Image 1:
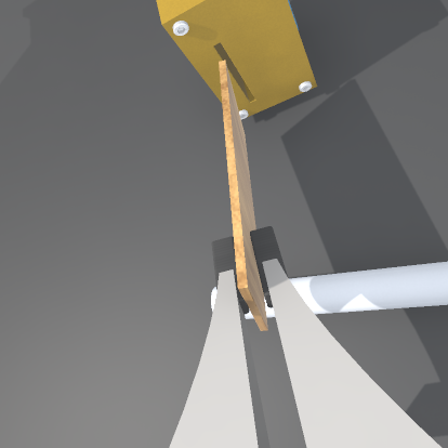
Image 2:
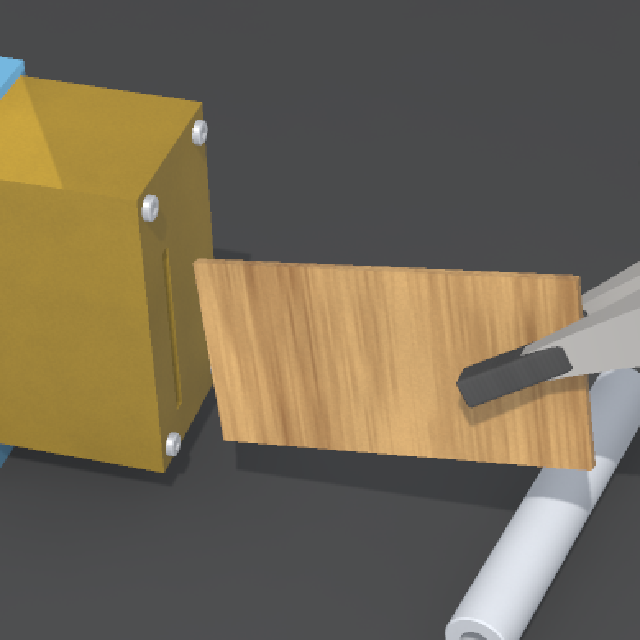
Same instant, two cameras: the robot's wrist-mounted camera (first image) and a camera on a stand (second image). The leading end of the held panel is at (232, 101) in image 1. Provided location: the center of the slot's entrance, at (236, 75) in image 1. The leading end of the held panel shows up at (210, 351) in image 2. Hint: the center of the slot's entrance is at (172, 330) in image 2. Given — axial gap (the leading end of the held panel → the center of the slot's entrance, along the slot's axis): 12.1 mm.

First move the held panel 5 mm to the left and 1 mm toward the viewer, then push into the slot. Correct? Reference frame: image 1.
Not yet. That move goes the wrong way. Swing the held panel's rear end 7.3° to the right and 10.3° away from the viewer, pivoting on its tip. Turn it 11.3° anticlockwise, as seen from its rear end. Shift the held panel 5 mm to the right and 1 mm toward the viewer. Then push it straight in.
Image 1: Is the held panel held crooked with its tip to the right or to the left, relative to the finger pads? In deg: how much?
7.6° right
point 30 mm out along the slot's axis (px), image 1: (253, 127)
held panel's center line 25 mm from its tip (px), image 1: (237, 142)
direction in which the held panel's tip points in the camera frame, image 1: [0.00, -0.84, 0.55]
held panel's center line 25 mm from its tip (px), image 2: (299, 356)
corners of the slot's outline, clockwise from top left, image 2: (167, 247), (181, 401), (177, 409), (162, 254)
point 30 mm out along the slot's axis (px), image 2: (284, 349)
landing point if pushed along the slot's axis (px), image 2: (165, 343)
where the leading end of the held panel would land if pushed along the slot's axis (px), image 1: (227, 81)
